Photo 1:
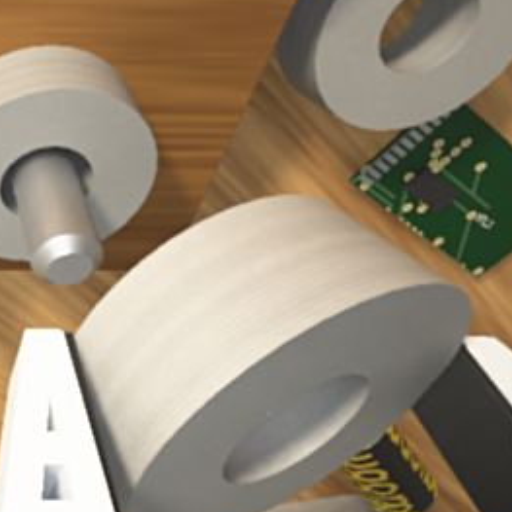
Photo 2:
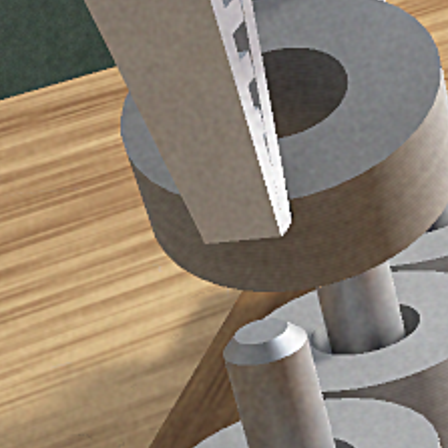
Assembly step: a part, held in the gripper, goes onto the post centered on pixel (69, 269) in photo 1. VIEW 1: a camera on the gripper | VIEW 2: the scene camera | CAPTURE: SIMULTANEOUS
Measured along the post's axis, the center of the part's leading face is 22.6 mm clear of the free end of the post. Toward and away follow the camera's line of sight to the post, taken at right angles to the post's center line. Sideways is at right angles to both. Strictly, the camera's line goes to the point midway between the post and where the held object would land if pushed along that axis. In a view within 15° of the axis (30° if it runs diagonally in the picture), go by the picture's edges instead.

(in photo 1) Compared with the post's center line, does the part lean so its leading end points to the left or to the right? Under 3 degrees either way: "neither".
Left

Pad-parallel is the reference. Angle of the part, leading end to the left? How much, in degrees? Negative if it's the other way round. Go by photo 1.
18.5

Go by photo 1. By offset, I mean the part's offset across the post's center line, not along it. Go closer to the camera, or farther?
Farther.

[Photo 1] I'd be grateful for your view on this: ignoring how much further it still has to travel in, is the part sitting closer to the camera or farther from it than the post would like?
closer

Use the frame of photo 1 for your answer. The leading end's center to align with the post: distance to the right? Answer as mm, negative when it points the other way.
-12.3
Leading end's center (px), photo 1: [198, 334]
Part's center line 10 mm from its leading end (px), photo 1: [264, 401]
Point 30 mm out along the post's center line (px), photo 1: [120, 450]
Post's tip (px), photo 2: [261, 331]
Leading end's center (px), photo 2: [302, 182]
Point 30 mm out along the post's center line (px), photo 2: [203, 114]
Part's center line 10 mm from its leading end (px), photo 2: [285, 118]
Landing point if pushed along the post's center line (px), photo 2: [344, 349]
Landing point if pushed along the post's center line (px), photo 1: [142, 204]

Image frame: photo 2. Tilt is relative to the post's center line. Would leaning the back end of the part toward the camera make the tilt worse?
Yes
